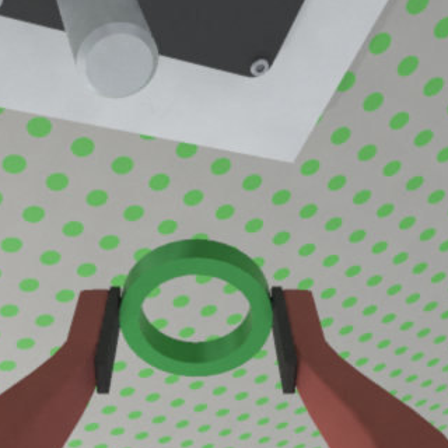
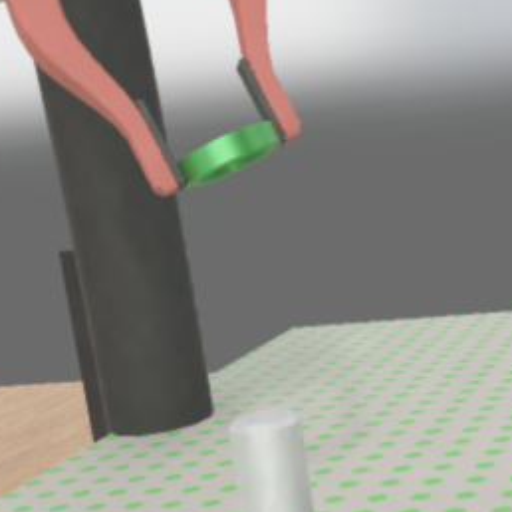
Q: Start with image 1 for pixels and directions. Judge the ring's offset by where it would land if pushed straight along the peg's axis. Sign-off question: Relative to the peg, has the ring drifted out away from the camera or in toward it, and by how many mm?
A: Out away from the camera, 8 mm
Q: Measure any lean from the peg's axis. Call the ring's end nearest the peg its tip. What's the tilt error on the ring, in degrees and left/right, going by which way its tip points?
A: 12° right
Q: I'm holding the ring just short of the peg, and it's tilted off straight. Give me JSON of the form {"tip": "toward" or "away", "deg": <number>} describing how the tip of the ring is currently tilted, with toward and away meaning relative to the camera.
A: {"tip": "away", "deg": 15}
